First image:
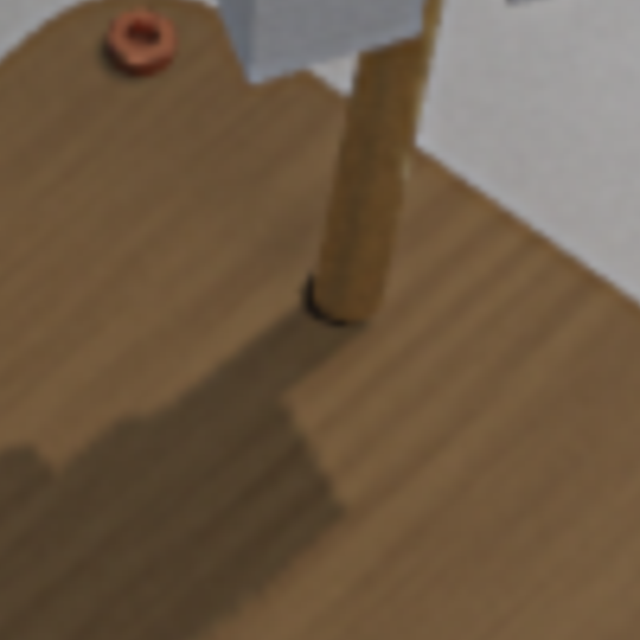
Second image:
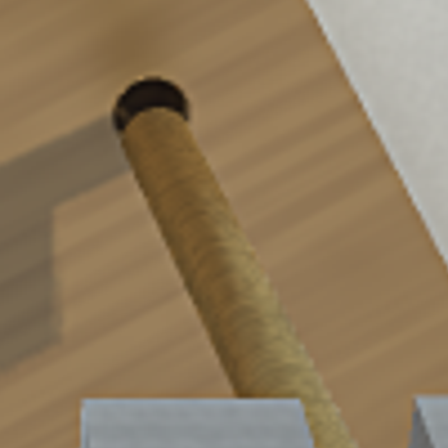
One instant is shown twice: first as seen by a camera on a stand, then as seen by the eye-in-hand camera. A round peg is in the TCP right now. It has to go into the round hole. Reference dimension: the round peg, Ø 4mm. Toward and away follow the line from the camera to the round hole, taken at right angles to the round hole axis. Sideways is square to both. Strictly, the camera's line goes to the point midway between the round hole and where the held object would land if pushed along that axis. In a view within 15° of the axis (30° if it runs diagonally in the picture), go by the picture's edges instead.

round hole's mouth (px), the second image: (151, 114)
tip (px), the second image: (155, 139)
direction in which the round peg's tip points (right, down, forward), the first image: [-0.07, 0.45, 0.89]
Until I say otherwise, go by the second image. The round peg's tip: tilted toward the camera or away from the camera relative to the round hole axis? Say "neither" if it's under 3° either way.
toward
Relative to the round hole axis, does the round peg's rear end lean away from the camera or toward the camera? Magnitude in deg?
away, 4°
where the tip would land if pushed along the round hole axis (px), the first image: (346, 306)
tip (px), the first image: (348, 292)
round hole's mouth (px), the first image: (340, 293)
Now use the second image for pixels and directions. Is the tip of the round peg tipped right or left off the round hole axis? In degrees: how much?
left, 1°
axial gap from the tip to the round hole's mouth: 1 mm
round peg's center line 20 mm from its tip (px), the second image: (260, 352)
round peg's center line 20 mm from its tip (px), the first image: (393, 66)
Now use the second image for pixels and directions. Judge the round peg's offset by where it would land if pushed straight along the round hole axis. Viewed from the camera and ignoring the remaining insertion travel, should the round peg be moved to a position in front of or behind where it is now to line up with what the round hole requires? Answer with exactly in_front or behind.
in_front
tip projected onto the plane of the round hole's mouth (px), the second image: (151, 129)
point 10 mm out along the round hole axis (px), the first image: (351, 178)
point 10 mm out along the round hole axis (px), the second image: (190, 200)
